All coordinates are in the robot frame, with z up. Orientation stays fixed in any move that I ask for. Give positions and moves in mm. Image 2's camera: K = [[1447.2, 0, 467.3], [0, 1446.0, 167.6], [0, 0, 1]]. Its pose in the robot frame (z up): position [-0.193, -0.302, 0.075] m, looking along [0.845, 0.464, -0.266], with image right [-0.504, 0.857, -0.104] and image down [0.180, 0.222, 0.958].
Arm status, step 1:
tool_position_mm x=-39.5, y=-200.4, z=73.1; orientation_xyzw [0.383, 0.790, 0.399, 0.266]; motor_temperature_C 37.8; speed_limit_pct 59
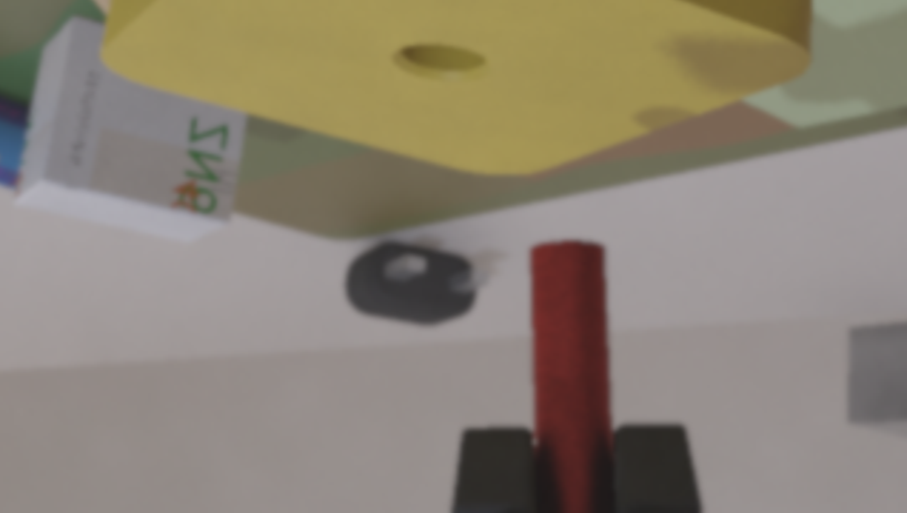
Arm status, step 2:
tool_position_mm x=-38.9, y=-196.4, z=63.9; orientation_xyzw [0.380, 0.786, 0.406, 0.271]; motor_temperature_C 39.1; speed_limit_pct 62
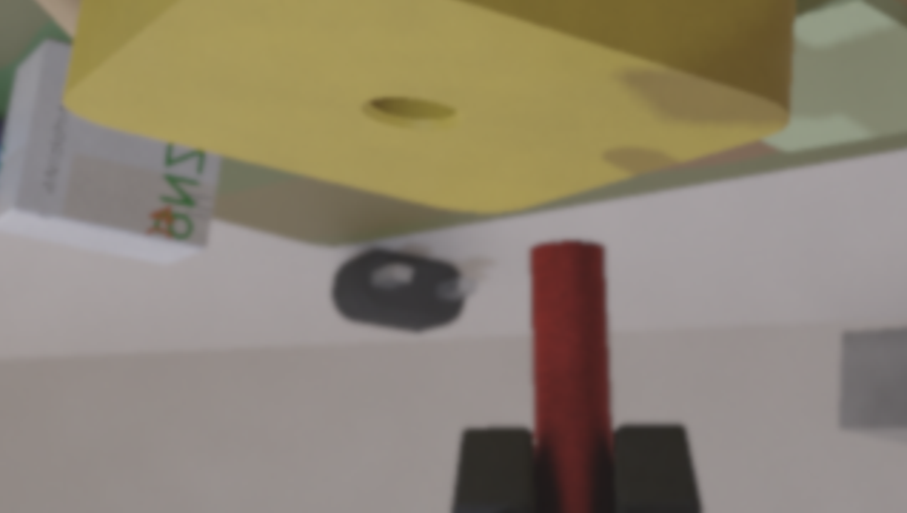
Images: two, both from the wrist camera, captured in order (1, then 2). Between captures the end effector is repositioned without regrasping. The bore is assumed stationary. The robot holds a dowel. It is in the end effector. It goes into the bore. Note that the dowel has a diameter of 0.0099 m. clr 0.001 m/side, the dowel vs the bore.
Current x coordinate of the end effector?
-38.9 mm
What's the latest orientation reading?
[0.380, 0.786, 0.406, 0.271]
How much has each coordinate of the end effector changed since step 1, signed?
x=0.6, y=4.0, z=-9.2
